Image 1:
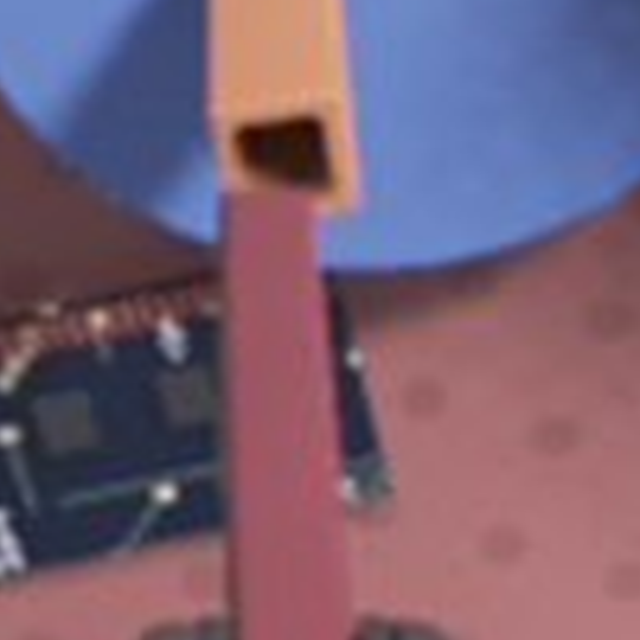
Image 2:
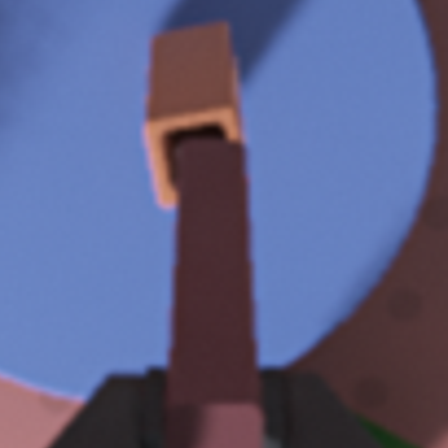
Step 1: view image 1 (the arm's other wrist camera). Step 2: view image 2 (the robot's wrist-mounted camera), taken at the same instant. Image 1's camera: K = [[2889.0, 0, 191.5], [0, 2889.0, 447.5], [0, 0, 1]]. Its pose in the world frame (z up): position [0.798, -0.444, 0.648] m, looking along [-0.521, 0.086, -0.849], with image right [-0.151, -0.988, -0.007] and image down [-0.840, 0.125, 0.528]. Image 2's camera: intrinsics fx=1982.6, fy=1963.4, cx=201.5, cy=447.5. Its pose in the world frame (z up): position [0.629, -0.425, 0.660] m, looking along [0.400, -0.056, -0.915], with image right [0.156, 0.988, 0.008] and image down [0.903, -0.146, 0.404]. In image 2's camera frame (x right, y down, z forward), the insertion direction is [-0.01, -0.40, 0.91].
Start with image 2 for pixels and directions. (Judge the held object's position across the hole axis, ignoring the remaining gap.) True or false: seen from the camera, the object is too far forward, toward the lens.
True
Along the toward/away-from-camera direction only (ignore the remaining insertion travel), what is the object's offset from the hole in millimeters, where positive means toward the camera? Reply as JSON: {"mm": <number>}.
{"mm": 1.0}
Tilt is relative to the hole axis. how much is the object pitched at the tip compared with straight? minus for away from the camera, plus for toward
+2°
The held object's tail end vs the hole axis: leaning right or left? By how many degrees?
left, 1°
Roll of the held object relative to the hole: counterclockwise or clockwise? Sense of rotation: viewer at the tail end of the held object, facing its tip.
clockwise
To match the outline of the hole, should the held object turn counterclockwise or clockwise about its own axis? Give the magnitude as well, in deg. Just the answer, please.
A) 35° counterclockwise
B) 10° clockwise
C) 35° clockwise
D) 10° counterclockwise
D
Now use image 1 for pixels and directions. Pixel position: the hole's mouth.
(283, 161)
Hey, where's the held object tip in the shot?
(264, 232)
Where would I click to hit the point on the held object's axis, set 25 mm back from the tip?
(273, 382)
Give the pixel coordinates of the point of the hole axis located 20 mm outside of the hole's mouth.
(288, 276)
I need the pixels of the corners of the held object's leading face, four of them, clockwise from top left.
(216, 188), (313, 188), (311, 275), (215, 275)
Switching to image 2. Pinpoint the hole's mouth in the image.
(197, 156)
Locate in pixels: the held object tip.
(212, 172)
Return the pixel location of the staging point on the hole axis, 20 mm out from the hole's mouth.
(198, 205)
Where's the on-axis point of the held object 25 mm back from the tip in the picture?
(213, 246)
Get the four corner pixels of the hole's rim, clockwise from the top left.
(157, 130), (224, 118), (236, 183), (170, 194)
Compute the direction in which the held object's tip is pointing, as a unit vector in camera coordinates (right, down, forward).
[0.00, -0.43, 0.90]
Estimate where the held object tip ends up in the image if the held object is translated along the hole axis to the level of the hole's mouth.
(211, 147)
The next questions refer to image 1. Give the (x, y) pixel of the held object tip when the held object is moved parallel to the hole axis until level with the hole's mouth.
(262, 173)
